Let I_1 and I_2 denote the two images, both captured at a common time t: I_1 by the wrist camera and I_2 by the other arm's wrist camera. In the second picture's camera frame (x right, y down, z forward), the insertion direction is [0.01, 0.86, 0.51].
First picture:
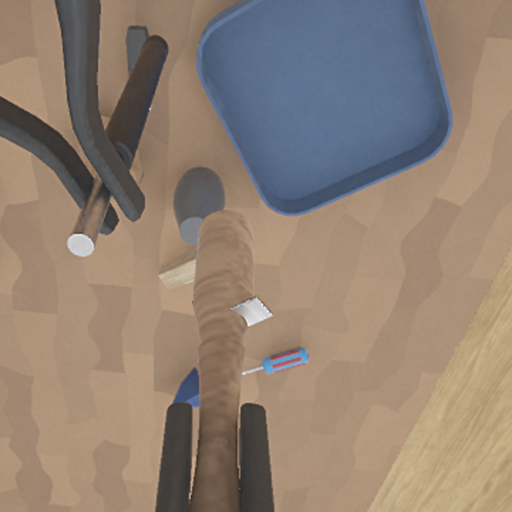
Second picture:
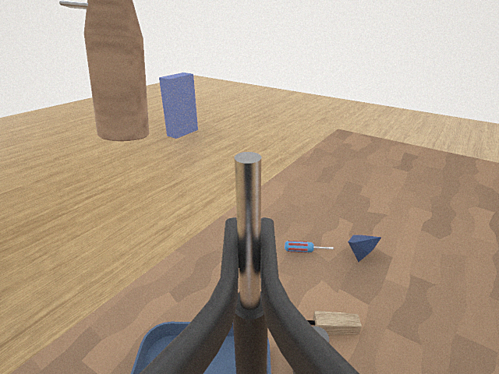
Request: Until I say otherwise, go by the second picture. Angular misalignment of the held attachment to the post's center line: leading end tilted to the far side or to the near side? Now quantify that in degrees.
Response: 5° to the near side
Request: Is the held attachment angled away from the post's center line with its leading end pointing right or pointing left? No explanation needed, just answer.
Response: left
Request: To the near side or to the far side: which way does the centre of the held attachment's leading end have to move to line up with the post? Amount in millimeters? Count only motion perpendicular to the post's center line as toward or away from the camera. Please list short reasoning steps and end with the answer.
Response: The second picture: leading end at (124, 134), post at (247, 157)
The first picture: leading end at (226, 231), post at (80, 245)
Let g be the gap along the axis, d the offset away from the second picture's camera, and s the offset to the right in the second picture
s ≈ -23.2 mm
In the second picture it looks 5.1 mm out along the axis: 0.91 g + 0.41 d + 0.1 s = 5.1
In the first picture it looks 23.4 mm across the axis (right is positive): 0.93 d - 0.37 s = 23.4
Solving: g = 1.0 mm, d = 15.9 mm
Answer: 15.9 mm to the near side
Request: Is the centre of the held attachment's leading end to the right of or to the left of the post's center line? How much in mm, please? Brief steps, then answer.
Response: Leading end at (124, 134), post at (247, 157)
Gap along the axis ≈ 0.8 mm
Pushed straight on, it lands at (124, 138)
Its miss has a component of 118.8 px left
Scale that way ≈ 5.13 px/mm
Offset = 118.8 / 5.13 = 23.2 mm
Answer: 23.2 mm left
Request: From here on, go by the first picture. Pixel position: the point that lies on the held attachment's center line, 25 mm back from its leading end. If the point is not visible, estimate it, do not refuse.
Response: (222, 332)
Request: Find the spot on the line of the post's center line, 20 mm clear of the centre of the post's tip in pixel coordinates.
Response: (56, 309)
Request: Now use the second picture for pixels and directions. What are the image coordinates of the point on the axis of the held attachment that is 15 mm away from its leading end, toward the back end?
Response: (116, 58)
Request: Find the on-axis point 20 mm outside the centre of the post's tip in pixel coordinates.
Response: (245, 37)
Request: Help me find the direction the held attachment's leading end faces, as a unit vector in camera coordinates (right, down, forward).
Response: [-0.07, 0.91, 0.40]
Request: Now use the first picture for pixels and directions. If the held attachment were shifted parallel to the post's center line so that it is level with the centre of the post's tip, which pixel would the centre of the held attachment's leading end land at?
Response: (226, 229)
